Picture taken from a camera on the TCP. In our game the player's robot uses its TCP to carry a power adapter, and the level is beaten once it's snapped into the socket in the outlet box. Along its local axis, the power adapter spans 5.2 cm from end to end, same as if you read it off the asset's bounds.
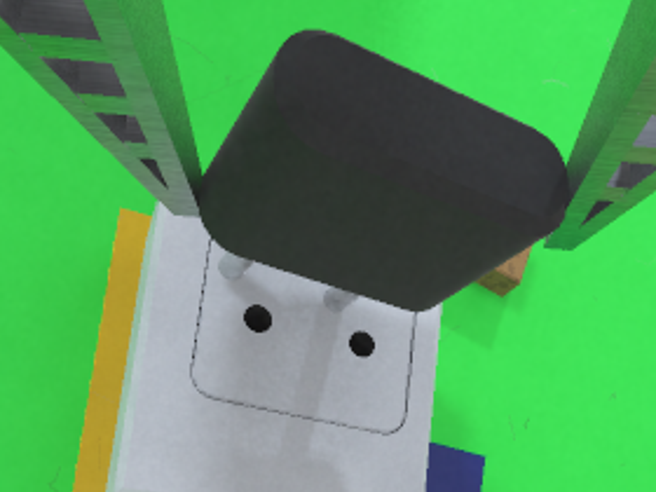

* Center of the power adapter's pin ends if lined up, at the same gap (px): (313, 329)
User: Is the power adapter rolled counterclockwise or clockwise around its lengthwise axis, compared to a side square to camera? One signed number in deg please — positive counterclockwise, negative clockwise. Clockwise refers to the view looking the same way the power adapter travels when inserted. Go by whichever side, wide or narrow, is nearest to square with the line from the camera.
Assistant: 34.5
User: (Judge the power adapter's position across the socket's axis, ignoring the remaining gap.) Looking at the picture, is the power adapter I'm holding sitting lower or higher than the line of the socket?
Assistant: higher
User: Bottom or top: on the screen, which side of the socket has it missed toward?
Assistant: top
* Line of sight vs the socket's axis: 25.9°
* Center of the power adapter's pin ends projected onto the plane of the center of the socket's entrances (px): (281, 288)
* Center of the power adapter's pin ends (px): (283, 285)
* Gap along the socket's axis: 1.3 mm
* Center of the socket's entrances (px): (311, 331)
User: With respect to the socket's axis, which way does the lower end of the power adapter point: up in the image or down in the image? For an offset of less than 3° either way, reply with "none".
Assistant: none
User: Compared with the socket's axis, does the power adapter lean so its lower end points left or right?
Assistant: Left
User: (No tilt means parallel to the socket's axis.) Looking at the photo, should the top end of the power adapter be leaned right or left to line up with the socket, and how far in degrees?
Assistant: Left, 6.0°
